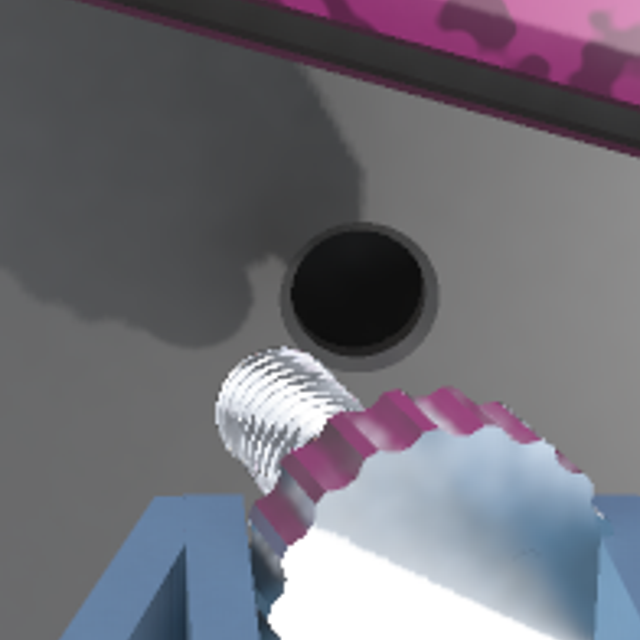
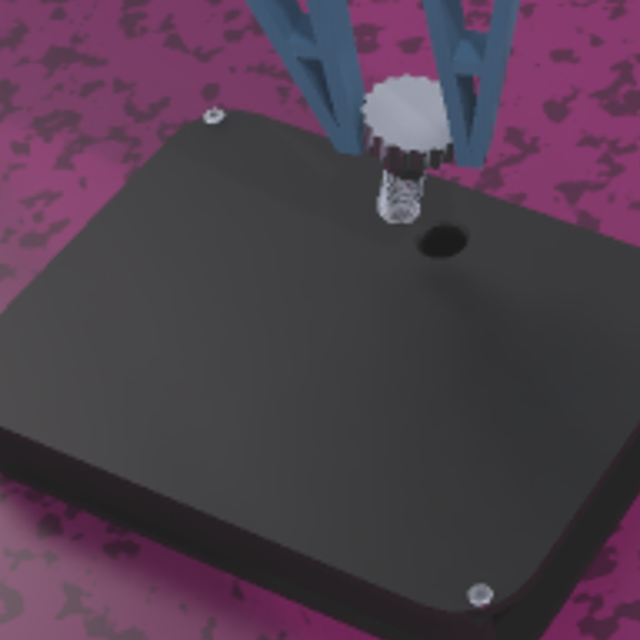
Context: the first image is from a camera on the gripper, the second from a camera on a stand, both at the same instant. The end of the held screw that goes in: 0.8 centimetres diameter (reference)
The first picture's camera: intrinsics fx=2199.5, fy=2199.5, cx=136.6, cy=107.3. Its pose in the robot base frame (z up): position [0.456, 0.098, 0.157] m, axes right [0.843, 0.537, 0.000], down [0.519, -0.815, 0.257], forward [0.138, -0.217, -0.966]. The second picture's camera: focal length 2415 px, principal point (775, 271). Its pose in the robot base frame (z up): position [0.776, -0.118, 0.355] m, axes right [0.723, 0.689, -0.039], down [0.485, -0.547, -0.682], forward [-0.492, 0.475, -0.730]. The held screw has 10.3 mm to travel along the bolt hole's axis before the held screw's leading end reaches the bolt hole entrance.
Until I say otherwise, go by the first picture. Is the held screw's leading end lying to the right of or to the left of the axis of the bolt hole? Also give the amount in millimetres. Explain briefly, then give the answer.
Leading end at (272, 403), bolt hole at (359, 298)
Gap along the axis ≈ 10.3 mm
Pushed straight in, it lands at (263, 344)
Its miss has a component of 103.3 px to the left
Scale that way ≈ 14.93 px/mm
Offset = 103.3 / 14.93 = 6.9 mm
So: Left, 6.9 mm

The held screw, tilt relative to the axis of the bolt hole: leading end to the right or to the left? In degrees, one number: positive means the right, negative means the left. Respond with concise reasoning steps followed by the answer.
Leading end at (272, 403)
20 mm back along its center line: (393, 539)
If it were straight, that would be at (295, 547)
The difference has a component of 97.4 px to the right
At about 18.5 px/mm, that's 97.4 / 18.5 = 5.3 mm
Its rear end leans asin(5.3 / 20) = 15° that way, so its leading end points to the left
So: -15

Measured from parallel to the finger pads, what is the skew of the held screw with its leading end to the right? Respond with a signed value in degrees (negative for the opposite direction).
-16

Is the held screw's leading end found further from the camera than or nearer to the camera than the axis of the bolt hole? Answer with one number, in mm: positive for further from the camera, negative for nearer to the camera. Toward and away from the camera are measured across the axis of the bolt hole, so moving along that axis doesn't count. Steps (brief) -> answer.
The first picture: leading end at (272, 403), bolt hole at (359, 298)
The second picture: leading end at (398, 210), bolt hole at (442, 238)
Let g be the gap along the axis, d the offset away from the first picture's camera, and s the offset to the right in the first picture
s ≈ -6.9 mm
In the first picture it looks 4.9 mm out along the axis: 0.35 g + 0.93 d + 0.06 s = 4.9
In the second picture it looks 7.0 mm out along the axis: 0.71 g - 0.69 d - 0.15 s = 7.0
Solving: g = 10.2 mm, d = 1.9 mm
So: 1.9
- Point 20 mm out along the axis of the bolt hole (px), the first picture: (393, 415)
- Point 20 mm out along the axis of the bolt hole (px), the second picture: (427, 165)
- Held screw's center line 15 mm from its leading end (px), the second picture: (407, 158)
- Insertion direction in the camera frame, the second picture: [0.04, 0.68, 0.73]
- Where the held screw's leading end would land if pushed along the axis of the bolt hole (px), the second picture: (406, 247)
